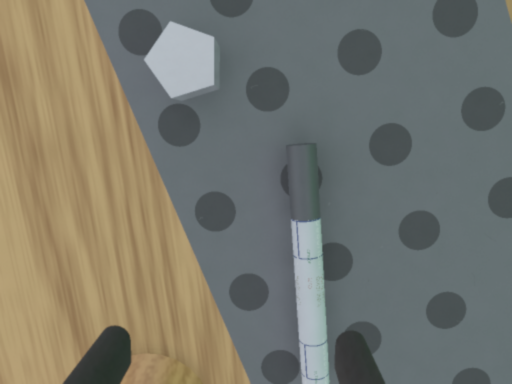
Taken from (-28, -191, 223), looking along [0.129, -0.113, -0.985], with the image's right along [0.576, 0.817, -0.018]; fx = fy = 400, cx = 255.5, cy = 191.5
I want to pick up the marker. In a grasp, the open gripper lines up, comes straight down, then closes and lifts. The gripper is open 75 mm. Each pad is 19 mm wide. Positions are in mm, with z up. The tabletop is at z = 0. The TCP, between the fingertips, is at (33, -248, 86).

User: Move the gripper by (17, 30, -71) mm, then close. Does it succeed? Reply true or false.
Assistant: false

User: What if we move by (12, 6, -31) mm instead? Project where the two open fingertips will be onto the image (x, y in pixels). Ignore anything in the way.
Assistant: (180, 321) and (346, 325)

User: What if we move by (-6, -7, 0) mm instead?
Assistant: (107, 344) and (308, 348)

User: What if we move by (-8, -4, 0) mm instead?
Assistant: (111, 335) and (312, 339)
